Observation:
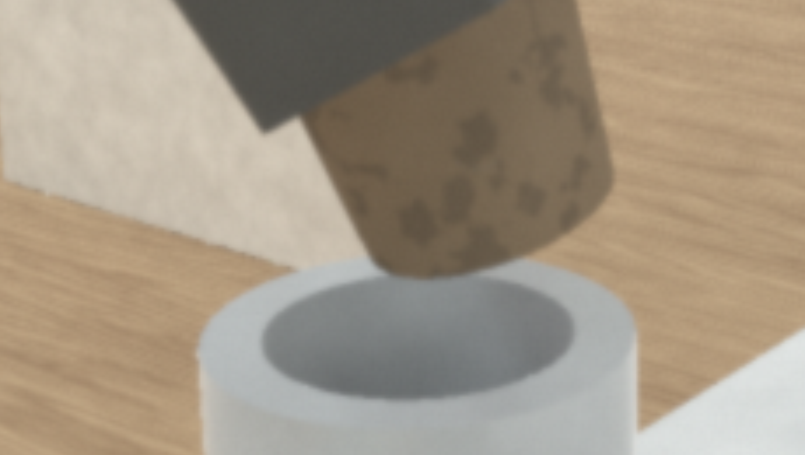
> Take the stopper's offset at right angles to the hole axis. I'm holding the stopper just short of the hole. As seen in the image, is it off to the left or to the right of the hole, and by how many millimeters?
To the right, 3.8 mm
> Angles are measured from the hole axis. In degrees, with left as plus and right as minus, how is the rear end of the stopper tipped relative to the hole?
+17°
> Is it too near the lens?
No
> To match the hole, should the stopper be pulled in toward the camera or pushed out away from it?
Pulled in
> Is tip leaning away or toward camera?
away
